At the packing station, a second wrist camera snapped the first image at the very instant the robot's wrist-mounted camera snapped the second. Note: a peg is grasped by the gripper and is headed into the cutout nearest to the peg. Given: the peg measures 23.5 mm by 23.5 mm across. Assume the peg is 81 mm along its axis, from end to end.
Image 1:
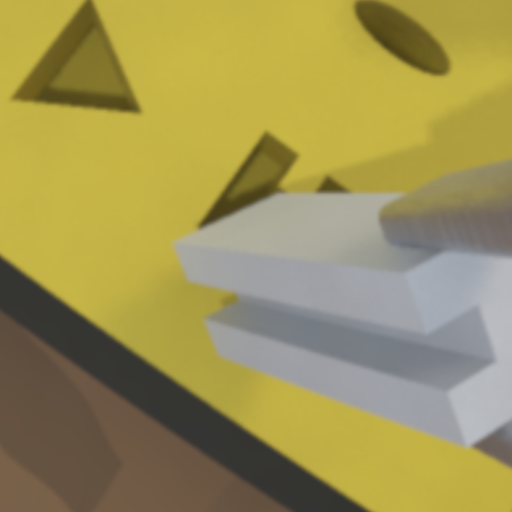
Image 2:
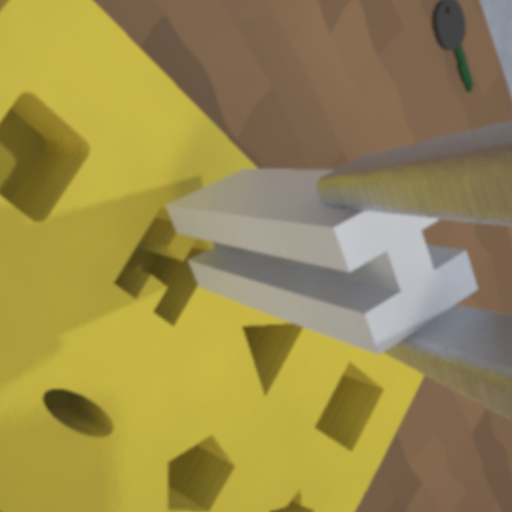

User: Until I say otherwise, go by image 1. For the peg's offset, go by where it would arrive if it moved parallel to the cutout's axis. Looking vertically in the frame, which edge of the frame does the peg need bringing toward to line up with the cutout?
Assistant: The top edge

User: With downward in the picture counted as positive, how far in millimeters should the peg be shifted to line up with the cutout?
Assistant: -12.4 mm

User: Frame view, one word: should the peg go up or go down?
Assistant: up

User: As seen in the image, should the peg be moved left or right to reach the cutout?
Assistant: Right

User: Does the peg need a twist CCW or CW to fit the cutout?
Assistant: It needs a 31° twist CCW.

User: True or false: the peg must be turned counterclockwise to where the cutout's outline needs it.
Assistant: True

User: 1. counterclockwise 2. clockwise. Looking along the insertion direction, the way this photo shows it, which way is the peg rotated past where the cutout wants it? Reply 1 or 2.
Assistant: 2

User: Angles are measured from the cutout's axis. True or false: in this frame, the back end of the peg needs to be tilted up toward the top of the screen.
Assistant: True

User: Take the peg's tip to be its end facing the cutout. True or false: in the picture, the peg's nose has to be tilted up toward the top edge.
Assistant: False

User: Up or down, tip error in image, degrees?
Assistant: Up 4°

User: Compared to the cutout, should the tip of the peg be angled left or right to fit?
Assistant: Right.

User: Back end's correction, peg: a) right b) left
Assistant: b
